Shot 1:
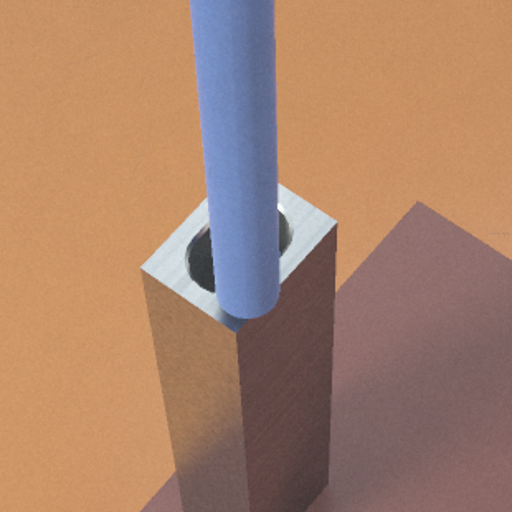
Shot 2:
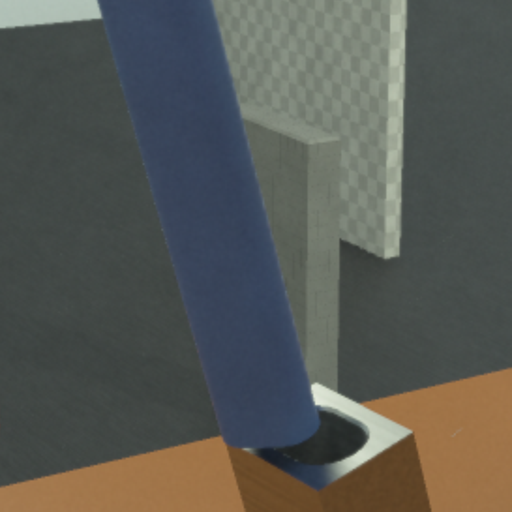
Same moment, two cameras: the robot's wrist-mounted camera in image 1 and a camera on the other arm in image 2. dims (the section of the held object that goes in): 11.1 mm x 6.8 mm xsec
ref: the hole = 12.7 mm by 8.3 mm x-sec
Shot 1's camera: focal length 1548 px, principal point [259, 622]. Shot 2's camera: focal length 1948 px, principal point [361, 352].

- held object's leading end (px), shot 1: [247, 274]
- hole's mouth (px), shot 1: [239, 244]
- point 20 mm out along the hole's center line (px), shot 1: [231, 124]
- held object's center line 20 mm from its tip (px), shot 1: [241, 155]
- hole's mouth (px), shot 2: [317, 434]
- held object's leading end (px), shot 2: [271, 431]
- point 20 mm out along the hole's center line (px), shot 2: [276, 277]
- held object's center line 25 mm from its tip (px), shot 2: [217, 232]
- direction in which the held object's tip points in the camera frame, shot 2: [0.20, 0.84, 0.50]
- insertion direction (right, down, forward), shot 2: [0.20, 0.84, 0.50]
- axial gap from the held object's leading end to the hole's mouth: 1.4 mm
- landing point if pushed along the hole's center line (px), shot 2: [274, 441]
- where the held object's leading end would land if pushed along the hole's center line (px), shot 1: [248, 282]
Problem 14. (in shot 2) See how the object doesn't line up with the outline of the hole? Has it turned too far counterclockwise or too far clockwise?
counterclockwise
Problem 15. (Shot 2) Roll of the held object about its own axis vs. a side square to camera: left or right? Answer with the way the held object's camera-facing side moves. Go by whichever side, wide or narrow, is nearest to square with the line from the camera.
left
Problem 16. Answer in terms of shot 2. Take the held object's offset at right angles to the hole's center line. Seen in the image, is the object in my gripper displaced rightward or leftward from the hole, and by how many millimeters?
Leftward, 4.8 mm
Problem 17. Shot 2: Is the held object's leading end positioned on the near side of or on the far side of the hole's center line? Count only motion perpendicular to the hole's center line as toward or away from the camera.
far side
